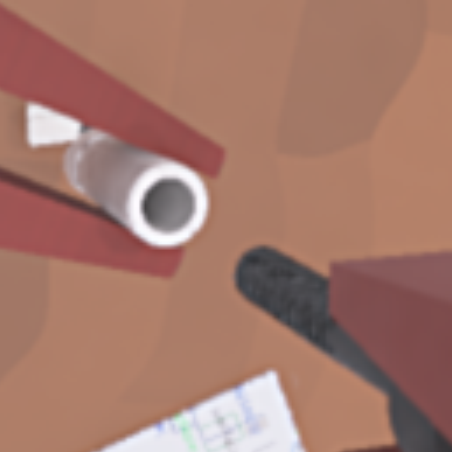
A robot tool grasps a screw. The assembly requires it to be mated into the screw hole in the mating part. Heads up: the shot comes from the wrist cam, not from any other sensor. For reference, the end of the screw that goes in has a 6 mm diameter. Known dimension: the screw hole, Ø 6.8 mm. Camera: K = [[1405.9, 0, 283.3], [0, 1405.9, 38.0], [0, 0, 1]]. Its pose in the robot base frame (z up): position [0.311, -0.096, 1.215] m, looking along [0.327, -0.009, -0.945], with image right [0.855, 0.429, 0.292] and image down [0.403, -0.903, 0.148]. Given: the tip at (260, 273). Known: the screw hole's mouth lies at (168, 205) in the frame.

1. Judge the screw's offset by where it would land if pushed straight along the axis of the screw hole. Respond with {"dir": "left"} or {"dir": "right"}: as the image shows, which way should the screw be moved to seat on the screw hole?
{"dir": "left"}
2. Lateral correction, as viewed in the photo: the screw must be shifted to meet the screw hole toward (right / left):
Left
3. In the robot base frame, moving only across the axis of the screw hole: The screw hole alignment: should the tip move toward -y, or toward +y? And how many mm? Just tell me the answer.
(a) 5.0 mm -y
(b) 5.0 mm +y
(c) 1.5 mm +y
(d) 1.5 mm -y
c
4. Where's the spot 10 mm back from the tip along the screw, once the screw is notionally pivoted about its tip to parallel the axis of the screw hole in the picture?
(295, 296)
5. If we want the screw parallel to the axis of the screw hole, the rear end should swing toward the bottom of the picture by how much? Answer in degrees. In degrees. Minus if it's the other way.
-1
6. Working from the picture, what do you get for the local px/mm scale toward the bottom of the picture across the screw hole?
8.5
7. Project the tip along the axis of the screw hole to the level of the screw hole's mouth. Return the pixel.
(187, 227)
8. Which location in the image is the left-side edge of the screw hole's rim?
(140, 207)
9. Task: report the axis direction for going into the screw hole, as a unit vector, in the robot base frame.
[-0.01, -0.11, -0.99]
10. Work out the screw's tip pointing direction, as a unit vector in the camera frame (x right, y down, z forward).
[-0.38, -0.07, 0.92]
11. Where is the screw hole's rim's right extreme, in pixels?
(196, 203)
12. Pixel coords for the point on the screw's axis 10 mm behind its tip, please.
(299, 297)
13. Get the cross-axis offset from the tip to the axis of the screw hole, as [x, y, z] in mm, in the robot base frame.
[-3.1, 1.5, -0.1]
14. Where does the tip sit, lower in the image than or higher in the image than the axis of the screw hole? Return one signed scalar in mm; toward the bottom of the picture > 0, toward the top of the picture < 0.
2.7
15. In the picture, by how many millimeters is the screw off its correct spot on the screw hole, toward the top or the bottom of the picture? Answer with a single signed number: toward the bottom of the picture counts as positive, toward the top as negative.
+2.7 mm
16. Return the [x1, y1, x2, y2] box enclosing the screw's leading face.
[233, 244, 286, 302]
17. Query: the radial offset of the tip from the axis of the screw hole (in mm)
3.5
